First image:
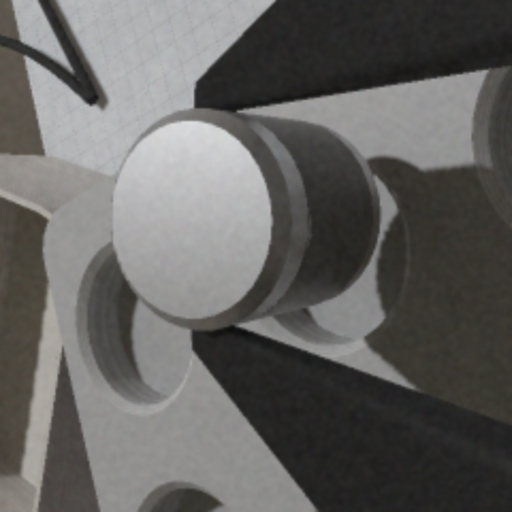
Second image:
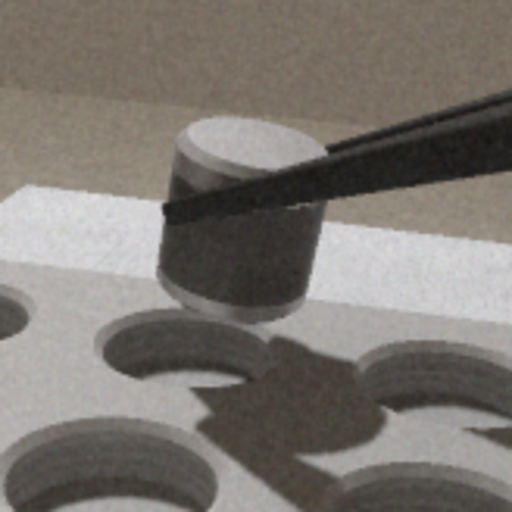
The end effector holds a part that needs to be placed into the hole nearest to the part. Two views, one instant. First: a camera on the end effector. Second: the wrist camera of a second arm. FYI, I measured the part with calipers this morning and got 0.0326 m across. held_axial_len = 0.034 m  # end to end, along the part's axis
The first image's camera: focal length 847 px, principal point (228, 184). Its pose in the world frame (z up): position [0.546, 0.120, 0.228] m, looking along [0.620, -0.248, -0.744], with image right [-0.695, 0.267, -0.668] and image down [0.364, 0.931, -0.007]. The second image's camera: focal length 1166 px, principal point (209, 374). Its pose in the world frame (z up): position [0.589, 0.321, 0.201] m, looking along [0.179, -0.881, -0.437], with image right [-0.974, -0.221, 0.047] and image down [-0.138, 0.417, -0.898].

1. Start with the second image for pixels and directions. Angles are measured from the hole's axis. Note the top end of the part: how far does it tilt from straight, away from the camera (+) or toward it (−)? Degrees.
-4.8°
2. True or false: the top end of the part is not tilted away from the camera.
True
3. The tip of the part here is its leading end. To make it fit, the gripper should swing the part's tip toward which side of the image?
Right
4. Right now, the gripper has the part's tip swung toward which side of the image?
Left
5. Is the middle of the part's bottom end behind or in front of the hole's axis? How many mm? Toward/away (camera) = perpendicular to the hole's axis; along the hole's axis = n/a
3.3 mm behind
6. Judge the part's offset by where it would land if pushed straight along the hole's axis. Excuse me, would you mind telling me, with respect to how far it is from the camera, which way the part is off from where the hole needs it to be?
Too far from the camera
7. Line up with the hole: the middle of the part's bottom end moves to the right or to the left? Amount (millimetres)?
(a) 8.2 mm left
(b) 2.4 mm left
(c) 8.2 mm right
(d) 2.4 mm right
a
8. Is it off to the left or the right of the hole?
right
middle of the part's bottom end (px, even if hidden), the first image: (299, 213)
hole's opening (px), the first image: (315, 249)
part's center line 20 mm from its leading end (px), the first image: (238, 216)
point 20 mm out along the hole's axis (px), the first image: (247, 254)
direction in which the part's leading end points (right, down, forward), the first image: [0.55, 0.00, 0.83]
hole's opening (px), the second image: (188, 344)
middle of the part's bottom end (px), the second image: (229, 291)
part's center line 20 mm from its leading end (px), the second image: (245, 205)
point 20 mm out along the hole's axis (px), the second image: (192, 258)
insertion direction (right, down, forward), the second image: [-0.05, 0.90, 0.44]
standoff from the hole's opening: 11.7 mm
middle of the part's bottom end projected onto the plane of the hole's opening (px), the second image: (226, 340)
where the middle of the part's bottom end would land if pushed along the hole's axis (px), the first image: (337, 212)
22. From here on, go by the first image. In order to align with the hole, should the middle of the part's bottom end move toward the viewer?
no
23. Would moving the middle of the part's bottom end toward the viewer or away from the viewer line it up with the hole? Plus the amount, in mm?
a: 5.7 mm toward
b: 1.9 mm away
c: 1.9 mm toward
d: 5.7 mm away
d
